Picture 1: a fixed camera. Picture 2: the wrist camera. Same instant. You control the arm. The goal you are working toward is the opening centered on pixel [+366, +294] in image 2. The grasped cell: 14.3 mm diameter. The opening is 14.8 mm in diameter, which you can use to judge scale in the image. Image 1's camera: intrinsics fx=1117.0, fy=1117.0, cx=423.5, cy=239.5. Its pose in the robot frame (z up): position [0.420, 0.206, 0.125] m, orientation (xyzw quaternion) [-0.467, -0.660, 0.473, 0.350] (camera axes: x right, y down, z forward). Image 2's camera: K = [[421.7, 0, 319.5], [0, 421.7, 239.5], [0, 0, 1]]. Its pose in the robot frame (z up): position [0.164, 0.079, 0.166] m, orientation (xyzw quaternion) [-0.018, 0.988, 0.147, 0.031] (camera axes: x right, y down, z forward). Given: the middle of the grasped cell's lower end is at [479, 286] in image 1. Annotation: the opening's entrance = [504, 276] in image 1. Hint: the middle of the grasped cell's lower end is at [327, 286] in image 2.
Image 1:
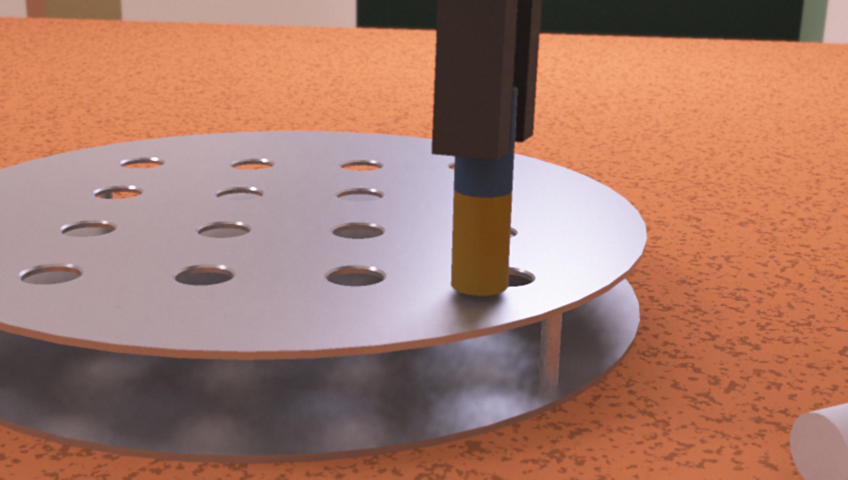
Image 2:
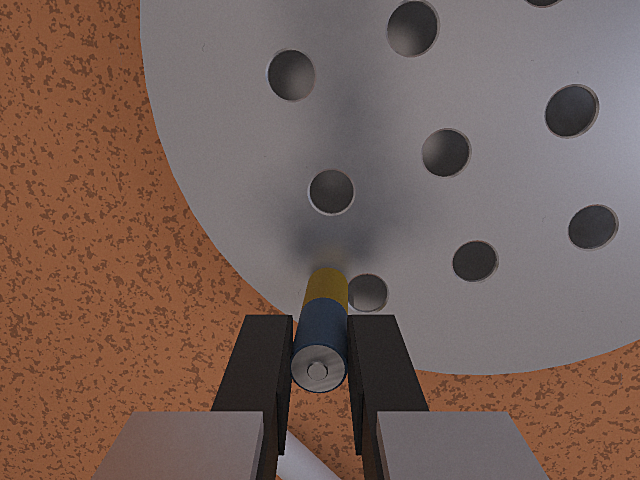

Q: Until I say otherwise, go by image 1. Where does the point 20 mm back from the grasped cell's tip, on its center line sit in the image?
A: [482, 209]
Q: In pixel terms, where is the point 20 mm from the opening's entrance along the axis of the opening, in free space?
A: [508, 202]
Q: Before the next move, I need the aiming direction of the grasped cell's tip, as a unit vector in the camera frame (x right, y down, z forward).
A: [-0.02, 0.95, 0.31]
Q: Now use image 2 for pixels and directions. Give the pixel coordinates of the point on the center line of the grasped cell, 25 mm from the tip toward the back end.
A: [323, 319]
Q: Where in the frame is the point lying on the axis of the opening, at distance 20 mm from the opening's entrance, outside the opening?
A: [369, 320]
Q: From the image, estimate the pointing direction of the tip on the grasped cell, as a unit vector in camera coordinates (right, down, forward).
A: [0.07, -0.29, 0.95]
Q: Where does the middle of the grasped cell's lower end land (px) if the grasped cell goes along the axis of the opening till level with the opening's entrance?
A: [328, 284]
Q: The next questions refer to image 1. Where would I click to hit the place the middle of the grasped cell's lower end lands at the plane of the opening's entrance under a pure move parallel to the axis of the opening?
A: [479, 292]
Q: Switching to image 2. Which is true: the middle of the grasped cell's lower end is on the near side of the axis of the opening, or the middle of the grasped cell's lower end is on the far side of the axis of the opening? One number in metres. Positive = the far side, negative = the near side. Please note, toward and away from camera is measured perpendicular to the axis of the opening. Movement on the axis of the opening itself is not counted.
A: -0.0035
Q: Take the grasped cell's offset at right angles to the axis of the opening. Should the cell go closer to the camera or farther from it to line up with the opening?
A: Farther
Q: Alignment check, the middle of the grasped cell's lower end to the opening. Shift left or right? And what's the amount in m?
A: 0.0137 m right
